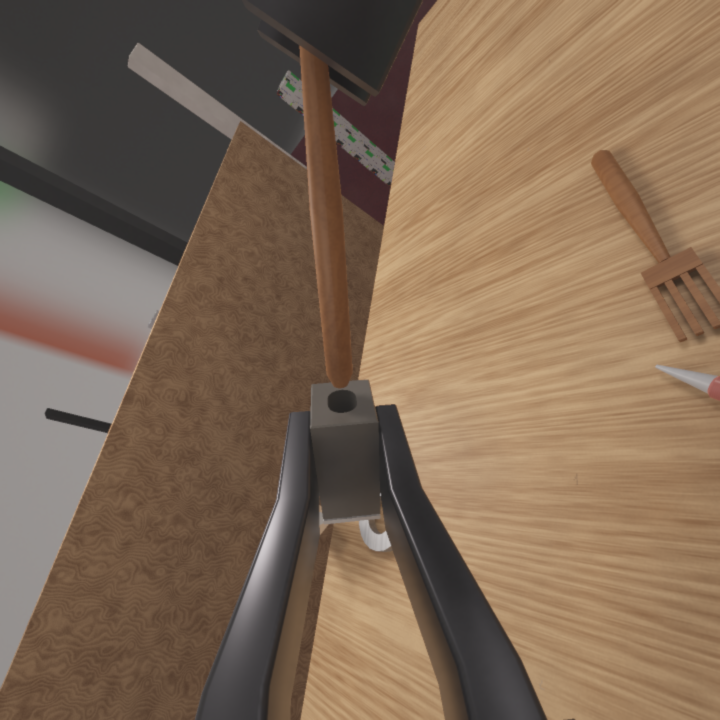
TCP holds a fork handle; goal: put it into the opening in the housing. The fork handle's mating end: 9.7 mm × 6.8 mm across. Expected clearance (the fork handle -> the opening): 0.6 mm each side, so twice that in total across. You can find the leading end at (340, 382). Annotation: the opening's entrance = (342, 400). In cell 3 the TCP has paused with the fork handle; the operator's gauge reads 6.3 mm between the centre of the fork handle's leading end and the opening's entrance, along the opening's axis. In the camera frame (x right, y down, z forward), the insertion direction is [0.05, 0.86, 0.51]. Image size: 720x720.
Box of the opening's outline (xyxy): [327, 389, 357, 412]
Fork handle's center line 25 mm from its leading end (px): (333, 293)
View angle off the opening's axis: 54°
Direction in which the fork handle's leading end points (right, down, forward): [0.05, 0.86, 0.51]
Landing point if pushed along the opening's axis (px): (341, 401)
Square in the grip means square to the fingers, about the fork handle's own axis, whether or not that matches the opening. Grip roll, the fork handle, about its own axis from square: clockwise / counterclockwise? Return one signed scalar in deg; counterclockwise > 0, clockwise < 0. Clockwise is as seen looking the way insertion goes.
0
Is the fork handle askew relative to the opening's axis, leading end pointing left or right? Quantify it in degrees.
0°
